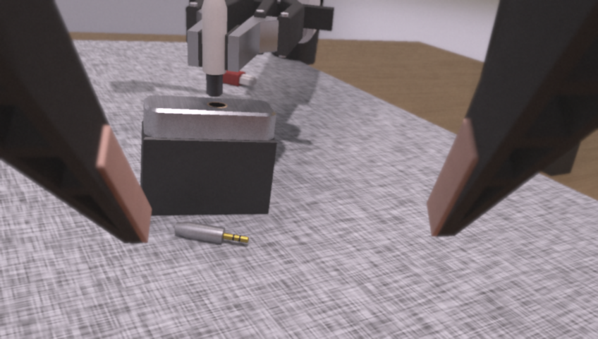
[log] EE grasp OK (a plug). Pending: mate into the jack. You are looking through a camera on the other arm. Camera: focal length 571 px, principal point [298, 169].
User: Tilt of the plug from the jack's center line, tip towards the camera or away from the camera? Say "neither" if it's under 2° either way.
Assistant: Away
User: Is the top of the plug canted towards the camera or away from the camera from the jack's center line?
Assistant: Towards
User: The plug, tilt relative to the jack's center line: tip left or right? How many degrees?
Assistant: Right, 4°
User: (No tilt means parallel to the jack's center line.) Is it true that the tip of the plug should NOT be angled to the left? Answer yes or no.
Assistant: no
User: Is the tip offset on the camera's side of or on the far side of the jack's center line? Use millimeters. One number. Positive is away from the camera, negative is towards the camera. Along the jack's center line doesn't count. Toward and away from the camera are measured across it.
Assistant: -5
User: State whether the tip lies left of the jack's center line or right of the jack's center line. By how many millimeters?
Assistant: Left, 2 mm
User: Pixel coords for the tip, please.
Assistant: [214, 95]
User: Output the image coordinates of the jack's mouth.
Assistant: [217, 104]
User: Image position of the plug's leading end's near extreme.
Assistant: [214, 97]
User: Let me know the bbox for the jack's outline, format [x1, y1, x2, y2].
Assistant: [208, 102, 225, 107]
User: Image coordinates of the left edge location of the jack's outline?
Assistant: [208, 104]
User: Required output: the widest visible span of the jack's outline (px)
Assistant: 17 px
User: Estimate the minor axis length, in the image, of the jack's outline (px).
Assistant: 5 px
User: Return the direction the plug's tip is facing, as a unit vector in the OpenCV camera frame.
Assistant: [-0.07, 0.88, 0.46]
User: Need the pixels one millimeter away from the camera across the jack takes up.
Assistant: 0.5
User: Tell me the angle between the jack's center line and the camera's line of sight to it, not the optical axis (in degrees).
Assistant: 73°
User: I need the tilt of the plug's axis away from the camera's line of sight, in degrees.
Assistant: 69°
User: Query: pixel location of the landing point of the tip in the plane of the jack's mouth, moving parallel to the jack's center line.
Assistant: [213, 106]
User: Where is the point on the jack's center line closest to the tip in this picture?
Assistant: [218, 93]
